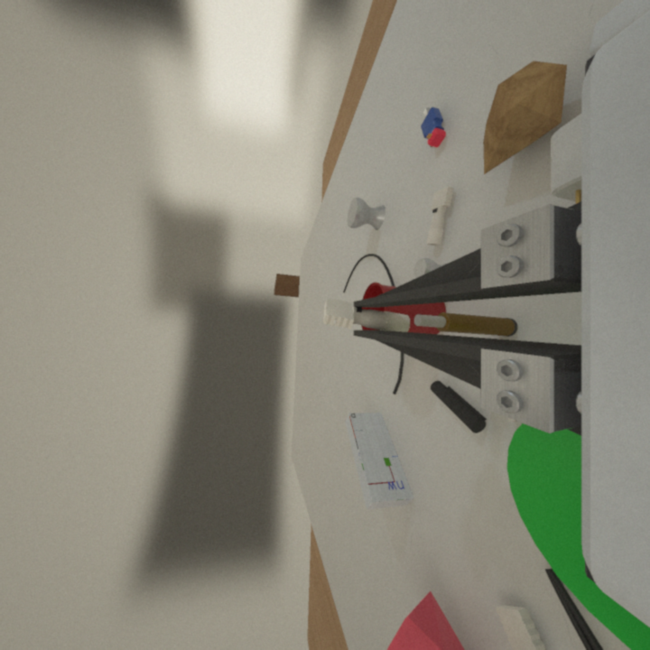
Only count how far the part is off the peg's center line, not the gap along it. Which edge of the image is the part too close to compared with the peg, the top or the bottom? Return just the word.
bottom
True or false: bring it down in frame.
False
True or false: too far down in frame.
True
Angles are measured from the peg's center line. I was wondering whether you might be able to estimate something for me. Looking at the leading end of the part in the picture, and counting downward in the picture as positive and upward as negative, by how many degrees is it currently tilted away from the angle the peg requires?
+6.5°
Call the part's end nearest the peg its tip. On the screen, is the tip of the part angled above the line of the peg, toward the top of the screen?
No
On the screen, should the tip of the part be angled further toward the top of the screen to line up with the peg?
Yes
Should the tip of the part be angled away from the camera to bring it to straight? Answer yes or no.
yes
